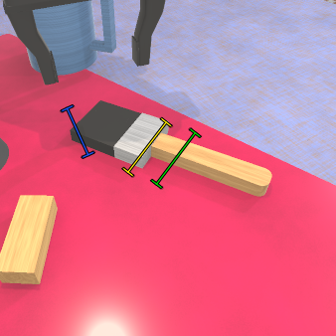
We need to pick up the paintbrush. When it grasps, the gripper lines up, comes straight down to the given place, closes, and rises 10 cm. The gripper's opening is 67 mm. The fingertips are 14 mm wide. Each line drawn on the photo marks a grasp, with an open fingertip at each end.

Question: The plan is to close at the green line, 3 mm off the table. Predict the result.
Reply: It's held firmly, and lifts cleanly.
